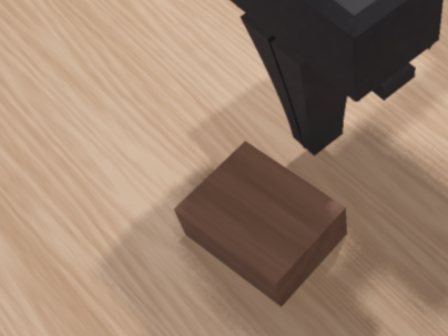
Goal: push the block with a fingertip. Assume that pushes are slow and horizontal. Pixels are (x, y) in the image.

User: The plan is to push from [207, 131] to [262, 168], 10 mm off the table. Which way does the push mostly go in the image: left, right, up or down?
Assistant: right

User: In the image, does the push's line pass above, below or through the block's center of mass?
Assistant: Above it

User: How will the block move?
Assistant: It slides, and turns clockwise by about 15° (seen from above).
